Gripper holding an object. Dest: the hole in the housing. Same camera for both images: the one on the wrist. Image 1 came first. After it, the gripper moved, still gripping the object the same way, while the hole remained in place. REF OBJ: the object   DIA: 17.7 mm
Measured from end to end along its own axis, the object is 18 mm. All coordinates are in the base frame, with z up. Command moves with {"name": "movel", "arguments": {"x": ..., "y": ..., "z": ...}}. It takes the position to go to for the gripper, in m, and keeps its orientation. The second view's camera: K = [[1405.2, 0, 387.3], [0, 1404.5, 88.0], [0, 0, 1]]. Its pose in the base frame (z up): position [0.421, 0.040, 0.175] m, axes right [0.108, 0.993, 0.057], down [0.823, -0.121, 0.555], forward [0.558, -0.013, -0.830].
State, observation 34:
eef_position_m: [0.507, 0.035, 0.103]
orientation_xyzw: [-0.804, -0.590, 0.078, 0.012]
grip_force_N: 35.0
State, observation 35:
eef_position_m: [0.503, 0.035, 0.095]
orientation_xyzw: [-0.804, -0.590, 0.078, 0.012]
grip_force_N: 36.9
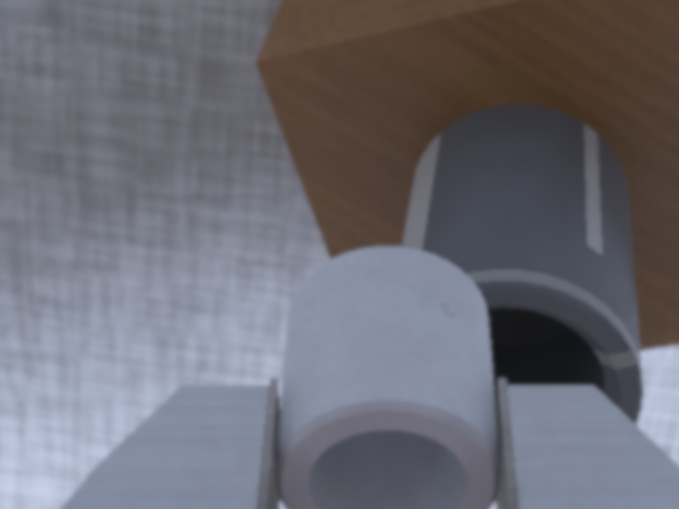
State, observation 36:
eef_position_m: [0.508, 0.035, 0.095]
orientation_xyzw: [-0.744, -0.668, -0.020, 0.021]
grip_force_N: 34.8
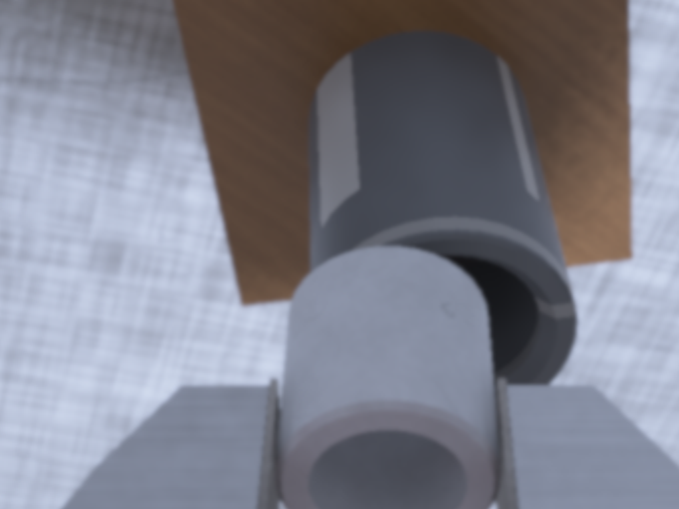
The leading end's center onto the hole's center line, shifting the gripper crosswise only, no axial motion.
{"name": "movel", "arguments": {"x": 0.518, "y": 0.040, "z": 0.095}}

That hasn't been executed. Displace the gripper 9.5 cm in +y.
{"name": "movel", "arguments": {"x": 0.508, "y": 0.130, "z": 0.095}}
